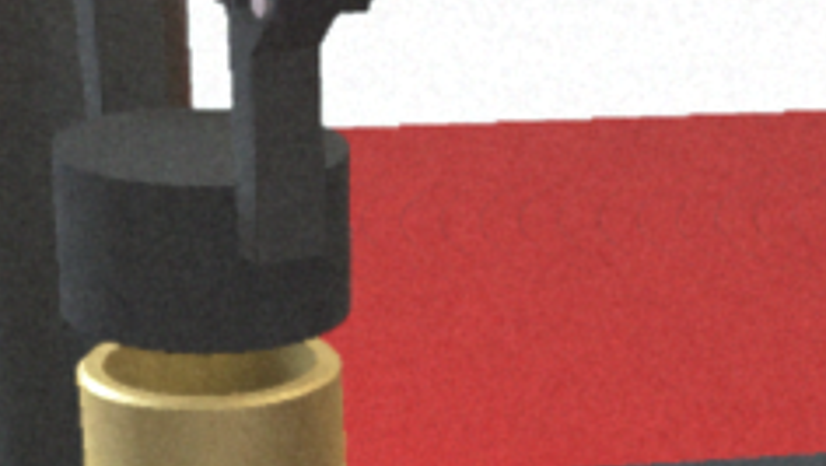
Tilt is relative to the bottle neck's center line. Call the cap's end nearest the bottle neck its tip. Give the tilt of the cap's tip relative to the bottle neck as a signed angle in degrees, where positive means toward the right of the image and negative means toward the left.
-1.5°
